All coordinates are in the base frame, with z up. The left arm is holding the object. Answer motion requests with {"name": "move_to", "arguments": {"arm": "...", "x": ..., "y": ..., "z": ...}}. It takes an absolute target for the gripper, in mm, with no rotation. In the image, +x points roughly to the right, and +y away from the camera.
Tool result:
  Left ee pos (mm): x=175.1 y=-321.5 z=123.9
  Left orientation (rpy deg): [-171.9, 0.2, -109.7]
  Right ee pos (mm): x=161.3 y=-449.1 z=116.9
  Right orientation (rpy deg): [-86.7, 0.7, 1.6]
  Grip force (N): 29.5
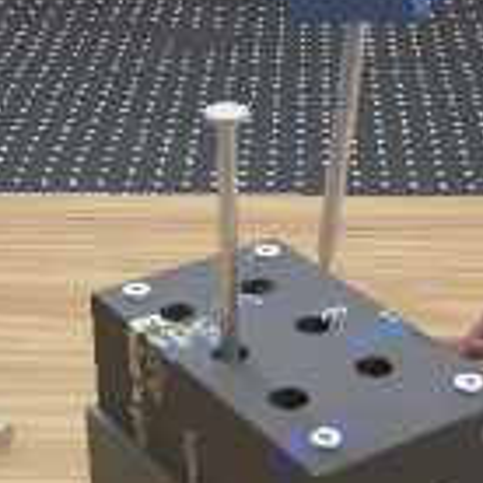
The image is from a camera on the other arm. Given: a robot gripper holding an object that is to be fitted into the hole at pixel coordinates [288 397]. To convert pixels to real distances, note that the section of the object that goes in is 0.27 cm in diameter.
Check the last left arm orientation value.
[-171.9, 0.2, -109.7]
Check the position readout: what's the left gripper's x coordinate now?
175.1 mm
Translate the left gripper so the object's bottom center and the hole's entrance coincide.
{"name": "move_to", "arguments": {"arm": "left", "x": 170.4, "y": -329.2, "z": 108.5}}
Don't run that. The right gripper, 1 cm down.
{"name": "move_to", "arguments": {"arm": "right", "x": 161.3, "y": -449.1, "z": 106.9}}
